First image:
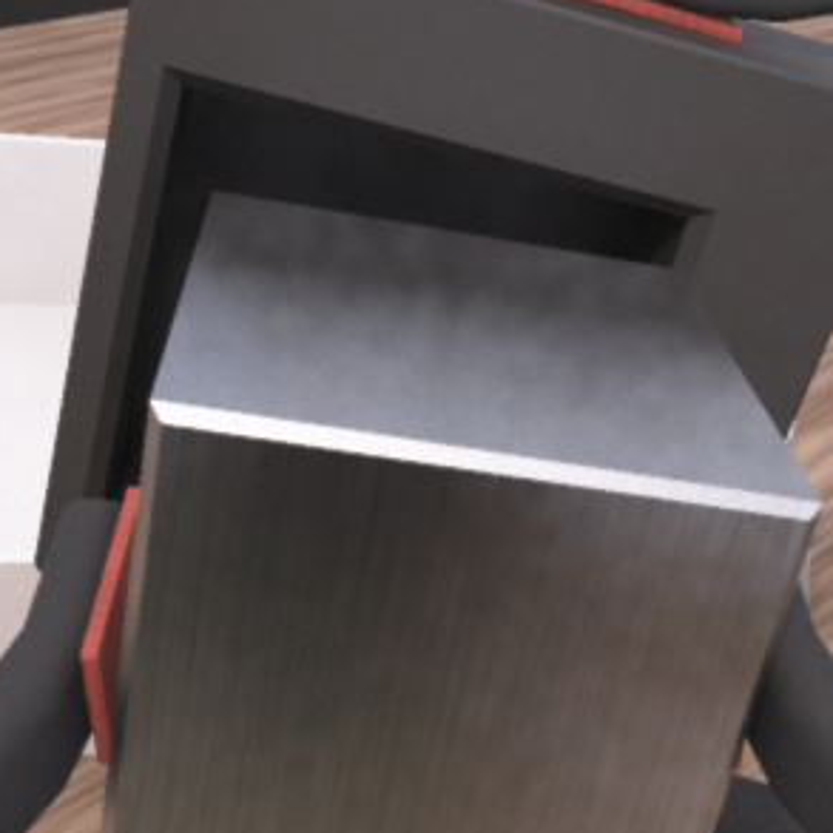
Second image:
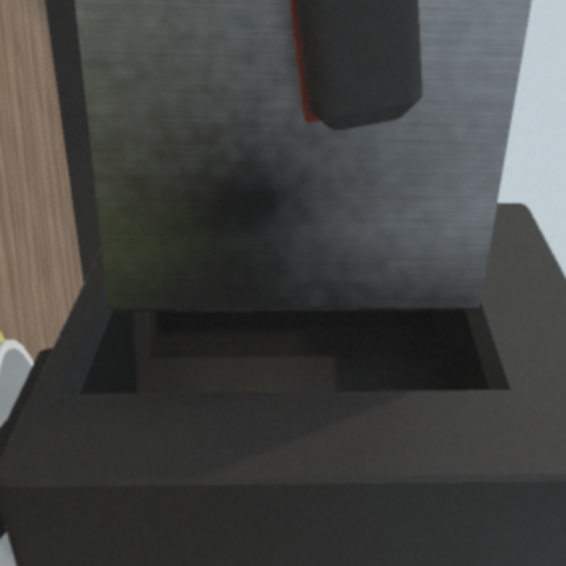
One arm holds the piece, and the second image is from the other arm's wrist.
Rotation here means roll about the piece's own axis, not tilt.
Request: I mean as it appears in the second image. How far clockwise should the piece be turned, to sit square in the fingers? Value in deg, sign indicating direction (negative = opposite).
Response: -10
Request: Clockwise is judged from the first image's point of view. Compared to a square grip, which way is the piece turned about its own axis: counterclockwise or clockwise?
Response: clockwise
